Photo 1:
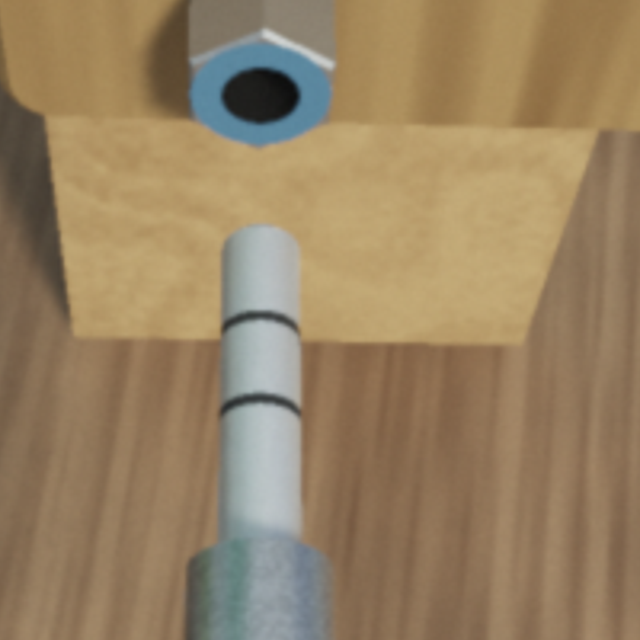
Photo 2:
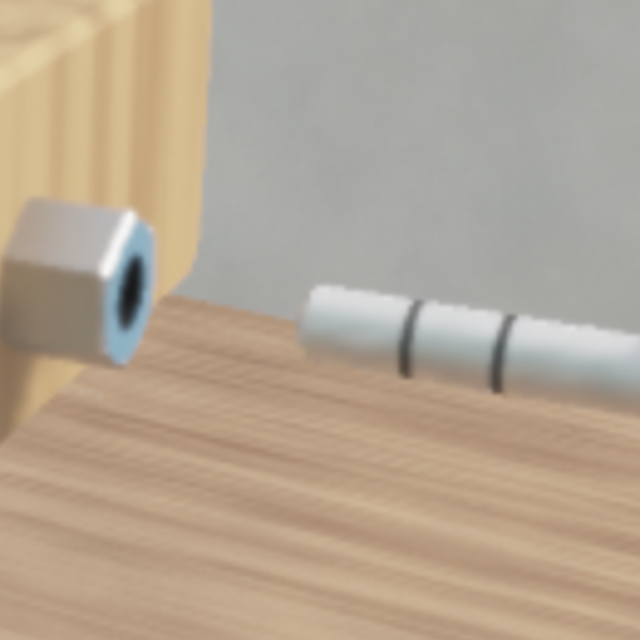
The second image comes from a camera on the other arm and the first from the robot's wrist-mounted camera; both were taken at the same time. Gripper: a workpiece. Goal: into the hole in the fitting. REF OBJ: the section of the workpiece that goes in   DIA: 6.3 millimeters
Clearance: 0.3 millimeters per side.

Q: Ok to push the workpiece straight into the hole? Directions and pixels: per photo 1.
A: Yes. It's lined up and straight, so guide it straight in.
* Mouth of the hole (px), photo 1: [260, 96]
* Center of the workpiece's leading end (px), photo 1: [260, 241]
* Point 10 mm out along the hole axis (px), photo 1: [261, 189]
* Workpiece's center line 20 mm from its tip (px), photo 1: [259, 453]
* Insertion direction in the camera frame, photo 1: [0.00, -0.92, 0.39]
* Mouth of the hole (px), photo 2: [130, 292]
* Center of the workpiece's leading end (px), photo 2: [303, 321]
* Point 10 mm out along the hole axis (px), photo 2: [243, 311]
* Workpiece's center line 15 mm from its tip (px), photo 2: [482, 351]
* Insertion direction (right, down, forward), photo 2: [-0.92, -0.17, 0.36]
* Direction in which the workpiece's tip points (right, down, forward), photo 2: [-0.91, -0.17, 0.37]
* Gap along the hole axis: 15.2 mm
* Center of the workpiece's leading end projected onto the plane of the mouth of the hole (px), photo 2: [129, 293]
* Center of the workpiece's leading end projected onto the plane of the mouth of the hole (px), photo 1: [259, 96]
